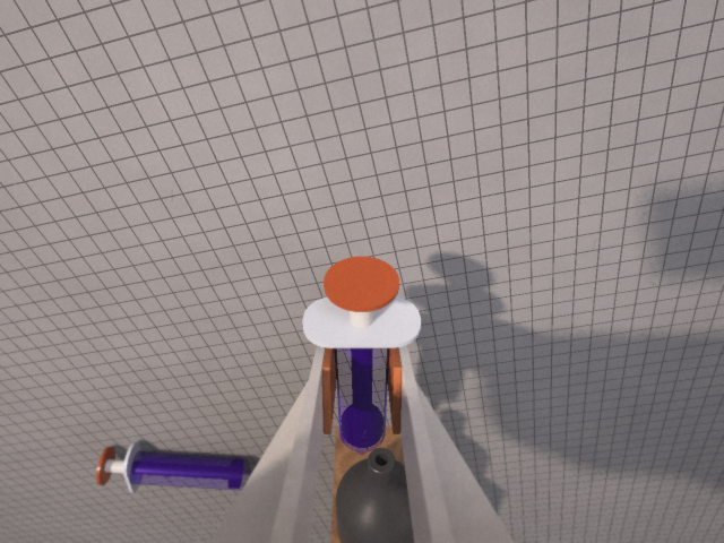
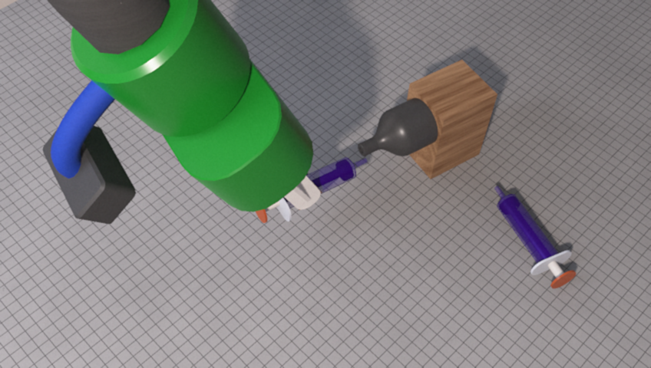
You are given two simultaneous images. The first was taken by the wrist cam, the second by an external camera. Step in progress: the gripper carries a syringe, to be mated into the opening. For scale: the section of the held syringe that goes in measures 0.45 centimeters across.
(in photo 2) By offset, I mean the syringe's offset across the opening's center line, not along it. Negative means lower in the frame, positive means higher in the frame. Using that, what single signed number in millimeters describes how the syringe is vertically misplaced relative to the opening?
-8 mm

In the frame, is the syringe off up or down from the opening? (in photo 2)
down

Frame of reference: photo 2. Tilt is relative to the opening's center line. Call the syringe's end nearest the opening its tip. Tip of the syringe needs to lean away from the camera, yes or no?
No

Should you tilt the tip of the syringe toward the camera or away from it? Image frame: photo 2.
toward
